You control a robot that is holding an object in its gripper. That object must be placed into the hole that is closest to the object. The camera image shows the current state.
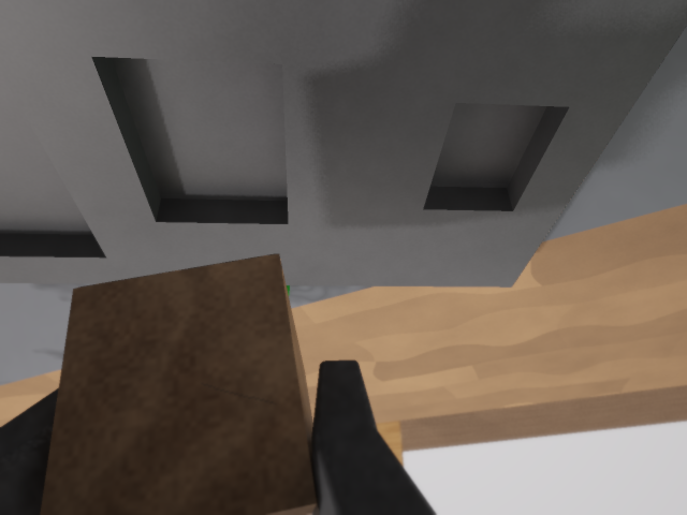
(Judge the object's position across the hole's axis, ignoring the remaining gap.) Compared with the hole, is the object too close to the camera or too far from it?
Too far
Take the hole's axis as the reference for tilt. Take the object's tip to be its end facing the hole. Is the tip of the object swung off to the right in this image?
No.
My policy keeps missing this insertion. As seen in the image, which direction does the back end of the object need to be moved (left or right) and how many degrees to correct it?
Left, 8 degrees
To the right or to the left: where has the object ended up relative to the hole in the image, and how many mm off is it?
To the right, 6.6 mm
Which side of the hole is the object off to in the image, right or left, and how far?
Right, 6.6 mm
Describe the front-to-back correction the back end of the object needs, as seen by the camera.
Leaning away from the camera
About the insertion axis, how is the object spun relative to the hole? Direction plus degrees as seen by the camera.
CCW 5°
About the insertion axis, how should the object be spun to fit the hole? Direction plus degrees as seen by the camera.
CW 5°
